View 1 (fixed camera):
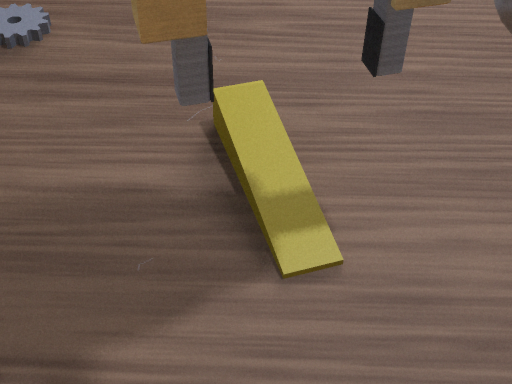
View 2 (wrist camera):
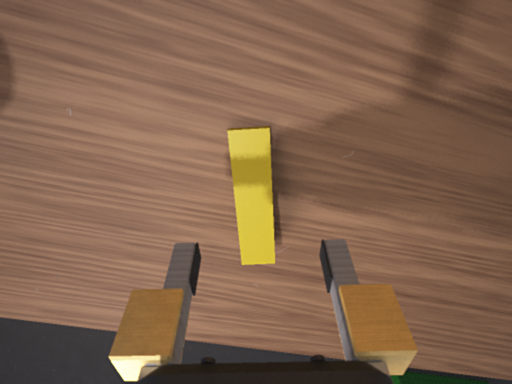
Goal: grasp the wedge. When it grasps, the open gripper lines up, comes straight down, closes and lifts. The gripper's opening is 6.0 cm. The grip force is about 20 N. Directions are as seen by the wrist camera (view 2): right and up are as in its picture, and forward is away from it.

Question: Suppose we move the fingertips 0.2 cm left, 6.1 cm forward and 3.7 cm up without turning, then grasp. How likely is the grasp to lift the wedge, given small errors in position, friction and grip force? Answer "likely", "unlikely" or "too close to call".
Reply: too close to call
